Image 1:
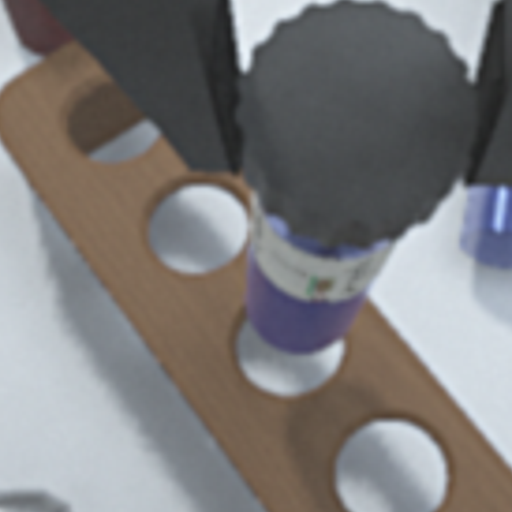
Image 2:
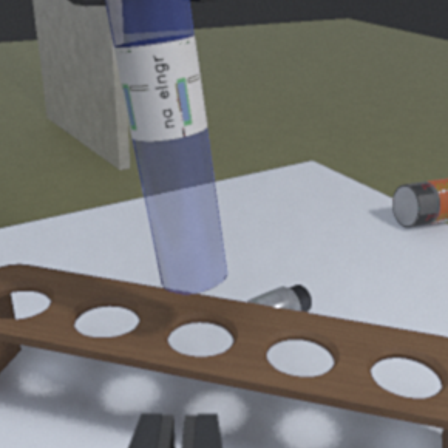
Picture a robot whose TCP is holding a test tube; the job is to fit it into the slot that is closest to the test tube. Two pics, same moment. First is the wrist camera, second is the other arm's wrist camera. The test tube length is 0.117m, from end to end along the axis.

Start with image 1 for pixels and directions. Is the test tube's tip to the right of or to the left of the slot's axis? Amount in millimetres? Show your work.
Tip at (301, 300), slot at (289, 340)
Gap along the axis ≈ 27.1 mm
Pushed straight in, it lands at (302, 340)
Its miss has a component of 13.0 px to the right
Scale that way ≈ 3.87 px/mm
Offset = 13.0 / 3.87 = 3.4 mm
Answer: 3.4 mm right
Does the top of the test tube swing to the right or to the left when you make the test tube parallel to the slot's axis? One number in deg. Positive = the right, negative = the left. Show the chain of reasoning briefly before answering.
Tip at (301, 300)
50 mm back along its center line: (318, 243)
If it were straight, that would be at (298, 203)
The difference has a component of 18.2 px to the right
At about 5.17 px/mm, that's 18.2 / 5.17 = 3.5 mm
Its top leans asin(3.5 / 50) = 4° that way, so its tip points to the left
Answer: -4
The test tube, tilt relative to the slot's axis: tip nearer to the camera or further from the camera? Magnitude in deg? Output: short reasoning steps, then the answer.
Tip at (301, 300)
50 mm back along its center line: (318, 243)
If it were straight, that would be at (298, 203)
The difference has a component of 38.6 px nearer to the camera
At about 4.64 px/mm, that's 38.6 / 4.64 = 8.3 mm
Its top leans asin(8.3 / 50) = 10° that way, so its tip points further from the camera
Answer: 10° further
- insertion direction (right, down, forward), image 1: [-0.01, 0.44, 0.90]
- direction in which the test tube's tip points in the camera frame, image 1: [-0.09, 0.29, 0.95]
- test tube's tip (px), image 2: (194, 279)
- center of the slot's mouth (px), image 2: (200, 333)
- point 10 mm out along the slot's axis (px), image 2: (201, 313)
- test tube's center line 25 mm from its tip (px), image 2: (184, 219)
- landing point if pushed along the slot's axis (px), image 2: (194, 335)
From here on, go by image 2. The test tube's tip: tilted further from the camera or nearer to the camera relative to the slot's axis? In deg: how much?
5° nearer
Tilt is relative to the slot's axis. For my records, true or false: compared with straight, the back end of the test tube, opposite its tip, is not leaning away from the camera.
False
